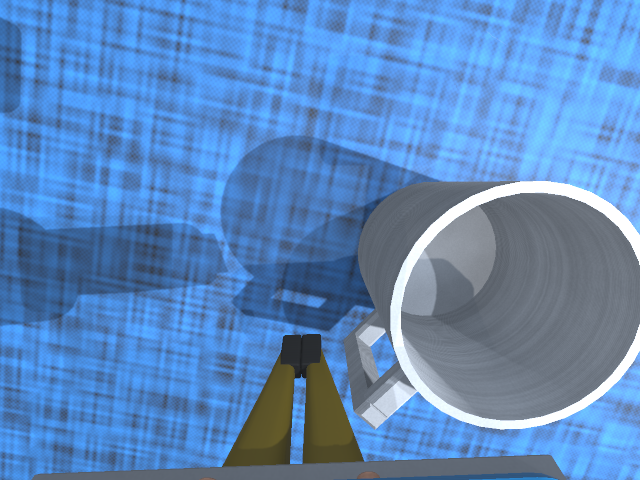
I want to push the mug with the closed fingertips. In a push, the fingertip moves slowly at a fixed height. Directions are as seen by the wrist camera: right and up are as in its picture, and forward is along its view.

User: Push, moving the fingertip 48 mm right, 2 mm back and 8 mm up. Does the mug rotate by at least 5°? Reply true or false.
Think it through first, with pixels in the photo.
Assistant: The push goes from (302, 340) to (429, 321).
In the photo, it goes mostly right.
The center of mass is at (445, 278). Projected to the push's height, it's at (486, 309).
The push's line passes through the center of mass.
Pushing right, through the center of mass, slides it with almost no turn.
Answer: false

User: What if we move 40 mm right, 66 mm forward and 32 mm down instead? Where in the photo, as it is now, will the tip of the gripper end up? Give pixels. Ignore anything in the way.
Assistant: (376, 360)

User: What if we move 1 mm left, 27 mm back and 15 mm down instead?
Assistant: (292, 419)

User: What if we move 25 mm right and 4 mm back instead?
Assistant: (369, 344)

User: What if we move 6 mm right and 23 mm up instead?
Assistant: (318, 281)
